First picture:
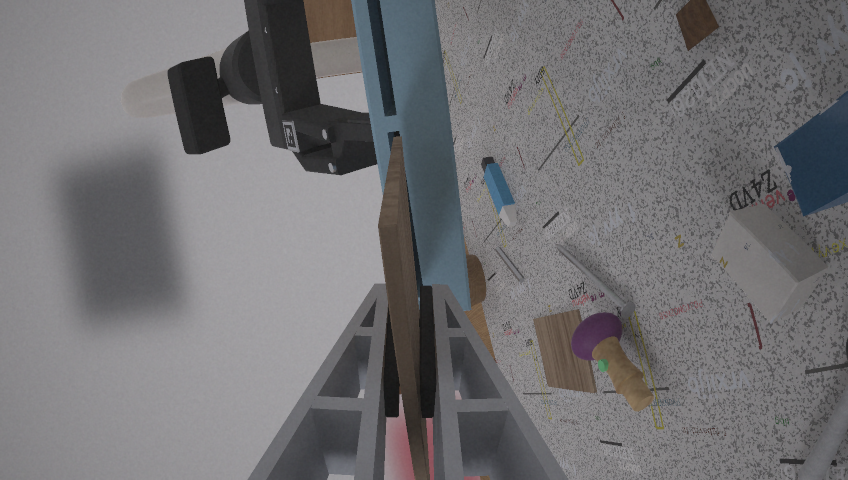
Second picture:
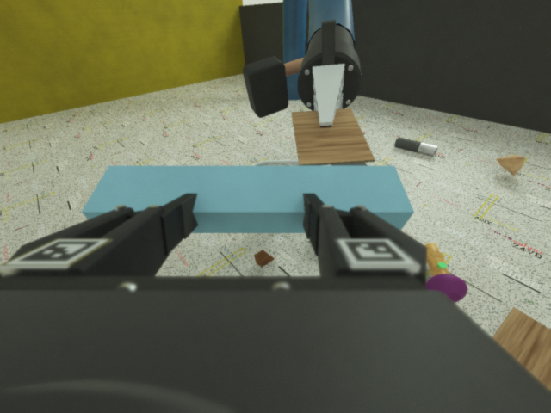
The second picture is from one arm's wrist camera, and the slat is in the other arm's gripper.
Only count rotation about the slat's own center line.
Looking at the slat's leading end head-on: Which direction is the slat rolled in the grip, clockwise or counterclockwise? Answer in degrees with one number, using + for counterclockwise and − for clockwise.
-6.2
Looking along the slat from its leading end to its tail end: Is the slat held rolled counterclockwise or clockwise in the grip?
clockwise
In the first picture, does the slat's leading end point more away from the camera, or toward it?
away
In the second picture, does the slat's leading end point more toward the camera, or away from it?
toward
